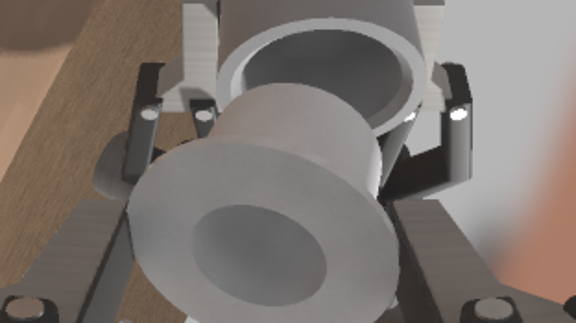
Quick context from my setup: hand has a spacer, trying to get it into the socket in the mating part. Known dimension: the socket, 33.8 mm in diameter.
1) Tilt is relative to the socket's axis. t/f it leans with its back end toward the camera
true
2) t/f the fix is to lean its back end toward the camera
false
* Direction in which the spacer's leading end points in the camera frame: [0.25, -0.41, 0.88]
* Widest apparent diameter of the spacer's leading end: 173 px
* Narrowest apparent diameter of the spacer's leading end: 136 px
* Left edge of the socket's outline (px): [240, 95]
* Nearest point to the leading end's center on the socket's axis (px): [326, 158]
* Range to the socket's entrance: 13.9 cm
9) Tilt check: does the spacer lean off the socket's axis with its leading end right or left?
Right
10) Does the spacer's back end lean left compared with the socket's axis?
Yes
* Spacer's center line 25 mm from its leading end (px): [261, 246]
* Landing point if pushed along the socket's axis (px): [292, 91]
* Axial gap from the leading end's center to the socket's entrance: 1.62 cm
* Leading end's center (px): [295, 158]
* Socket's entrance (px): [322, 91]
